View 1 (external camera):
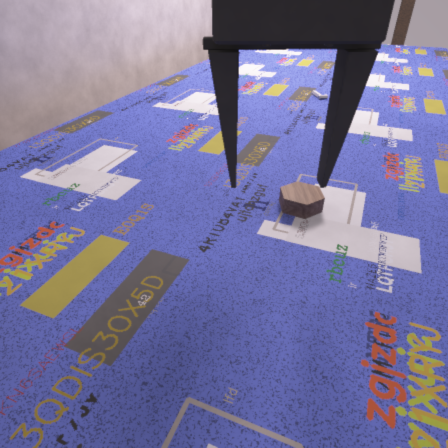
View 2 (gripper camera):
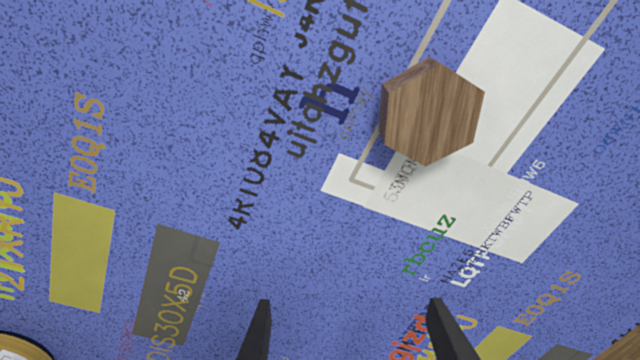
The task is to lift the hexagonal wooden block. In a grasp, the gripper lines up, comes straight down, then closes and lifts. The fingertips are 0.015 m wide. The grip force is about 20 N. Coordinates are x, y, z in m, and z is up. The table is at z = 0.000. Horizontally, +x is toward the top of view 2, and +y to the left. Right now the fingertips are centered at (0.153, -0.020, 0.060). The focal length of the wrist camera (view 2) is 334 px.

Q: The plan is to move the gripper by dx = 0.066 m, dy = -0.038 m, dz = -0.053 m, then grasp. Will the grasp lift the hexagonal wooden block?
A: Yes

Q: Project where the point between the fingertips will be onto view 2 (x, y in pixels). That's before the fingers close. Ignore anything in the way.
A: (431, 105)

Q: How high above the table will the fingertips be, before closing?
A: 0.007 m

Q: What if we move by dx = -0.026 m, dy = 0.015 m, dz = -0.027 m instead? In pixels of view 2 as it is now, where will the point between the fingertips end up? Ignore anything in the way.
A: (311, 300)
